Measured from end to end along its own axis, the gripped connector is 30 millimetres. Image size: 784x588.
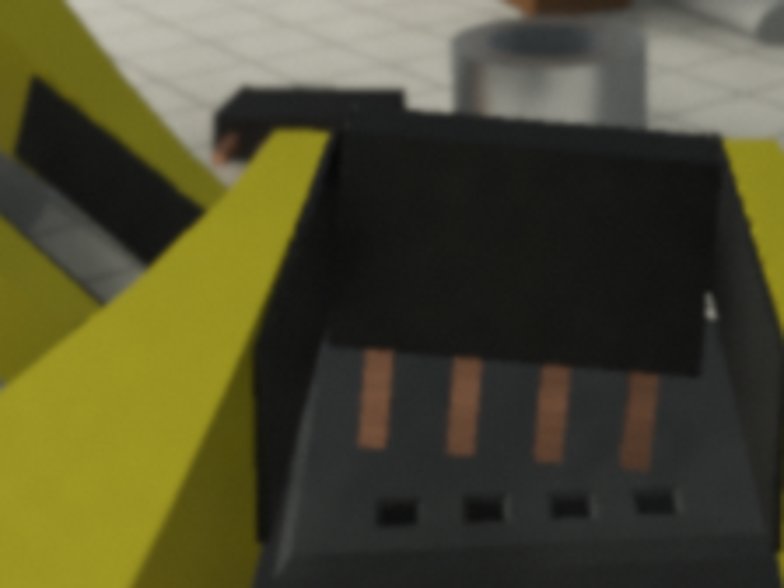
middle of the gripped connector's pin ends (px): (504, 452)
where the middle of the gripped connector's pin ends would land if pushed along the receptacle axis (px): (505, 512)

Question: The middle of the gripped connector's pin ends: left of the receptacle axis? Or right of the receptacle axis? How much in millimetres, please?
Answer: left, 2.2 mm

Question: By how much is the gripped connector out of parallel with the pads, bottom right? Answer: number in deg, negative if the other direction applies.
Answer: -4.2

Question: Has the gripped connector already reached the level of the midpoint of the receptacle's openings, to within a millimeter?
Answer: no
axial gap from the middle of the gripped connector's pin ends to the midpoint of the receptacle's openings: 6.0 mm

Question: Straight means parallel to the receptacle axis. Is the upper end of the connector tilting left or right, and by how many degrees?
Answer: Right, 5.9 degrees

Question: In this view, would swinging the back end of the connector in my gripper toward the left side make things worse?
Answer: No

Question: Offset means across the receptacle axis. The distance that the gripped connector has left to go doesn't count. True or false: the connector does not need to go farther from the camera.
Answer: False

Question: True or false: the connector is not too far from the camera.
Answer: True
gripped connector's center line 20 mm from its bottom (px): (523, 240)

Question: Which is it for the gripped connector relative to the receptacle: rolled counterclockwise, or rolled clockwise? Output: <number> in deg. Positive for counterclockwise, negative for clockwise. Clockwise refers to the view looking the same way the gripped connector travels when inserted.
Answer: -3.3
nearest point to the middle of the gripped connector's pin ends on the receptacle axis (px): (527, 446)

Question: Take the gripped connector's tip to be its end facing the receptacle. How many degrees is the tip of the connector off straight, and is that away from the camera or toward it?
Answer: 3.4°, toward the camera

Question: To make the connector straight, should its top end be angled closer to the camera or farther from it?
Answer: It should be angled closer to the camera.
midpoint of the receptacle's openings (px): (528, 506)
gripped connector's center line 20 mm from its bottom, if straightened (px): (500, 244)
